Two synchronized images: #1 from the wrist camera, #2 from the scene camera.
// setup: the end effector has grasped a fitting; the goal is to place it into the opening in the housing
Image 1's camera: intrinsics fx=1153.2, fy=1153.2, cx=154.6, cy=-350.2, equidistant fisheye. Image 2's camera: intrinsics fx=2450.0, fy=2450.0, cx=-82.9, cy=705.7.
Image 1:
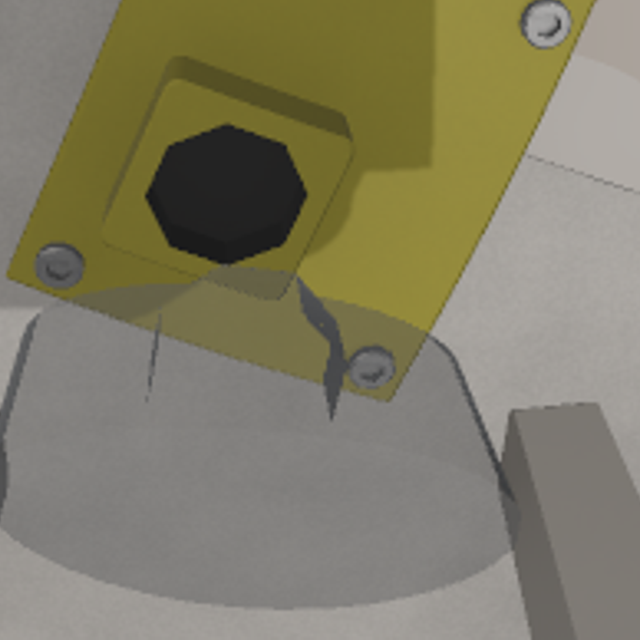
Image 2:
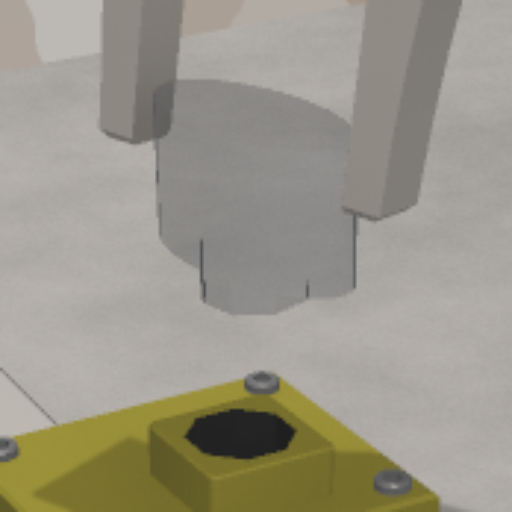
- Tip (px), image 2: (255, 293)
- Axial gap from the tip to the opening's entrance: 2.2 cm
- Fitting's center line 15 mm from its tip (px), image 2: (253, 204)

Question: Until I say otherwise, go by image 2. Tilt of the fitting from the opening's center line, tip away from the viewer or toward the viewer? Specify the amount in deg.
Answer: Away, 1°

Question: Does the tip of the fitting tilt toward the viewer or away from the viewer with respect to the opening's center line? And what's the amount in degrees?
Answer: Away, 1°
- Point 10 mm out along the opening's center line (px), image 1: (227, 236)
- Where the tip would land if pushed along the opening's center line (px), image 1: (238, 236)

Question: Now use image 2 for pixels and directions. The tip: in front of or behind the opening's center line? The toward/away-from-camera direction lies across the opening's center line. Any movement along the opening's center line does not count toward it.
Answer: Behind

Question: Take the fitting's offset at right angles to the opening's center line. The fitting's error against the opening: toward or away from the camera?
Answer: Away
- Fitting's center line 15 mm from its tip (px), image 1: (249, 422)
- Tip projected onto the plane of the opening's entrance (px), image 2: (253, 419)
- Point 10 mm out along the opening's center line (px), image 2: (241, 377)
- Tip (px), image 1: (243, 338)
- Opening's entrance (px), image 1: (226, 196)
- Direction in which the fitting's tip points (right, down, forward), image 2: [0.10, 0.82, 0.56]
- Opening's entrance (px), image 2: (240, 433)
